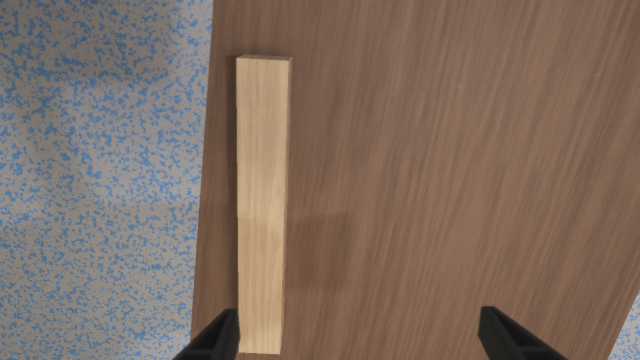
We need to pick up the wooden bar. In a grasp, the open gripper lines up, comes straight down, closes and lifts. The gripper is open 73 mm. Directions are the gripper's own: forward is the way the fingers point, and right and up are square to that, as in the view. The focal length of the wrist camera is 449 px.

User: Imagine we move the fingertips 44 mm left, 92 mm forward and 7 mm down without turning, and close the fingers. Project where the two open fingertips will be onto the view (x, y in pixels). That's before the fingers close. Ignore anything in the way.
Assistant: (184, 219) and (329, 217)

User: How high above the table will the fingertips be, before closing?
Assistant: 19 mm

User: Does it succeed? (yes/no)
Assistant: yes
